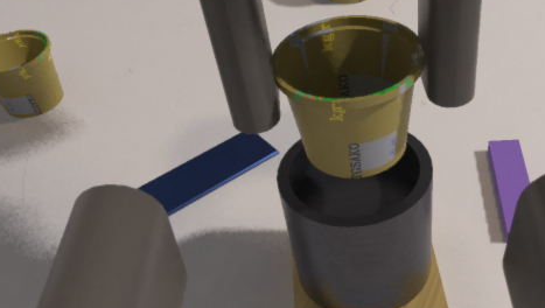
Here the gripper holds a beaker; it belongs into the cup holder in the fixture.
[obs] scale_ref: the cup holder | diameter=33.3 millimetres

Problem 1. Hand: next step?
It's lined up and straight, so push it straight in.
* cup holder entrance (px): [354, 169]
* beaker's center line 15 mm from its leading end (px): [350, 91]
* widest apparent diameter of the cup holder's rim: 131 px
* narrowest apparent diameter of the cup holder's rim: 88 px
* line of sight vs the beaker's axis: 50.1°
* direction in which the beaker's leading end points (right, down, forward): [0.08, 0.67, 0.73]
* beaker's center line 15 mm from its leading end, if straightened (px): [350, 91]
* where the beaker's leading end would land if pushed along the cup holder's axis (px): [358, 174]
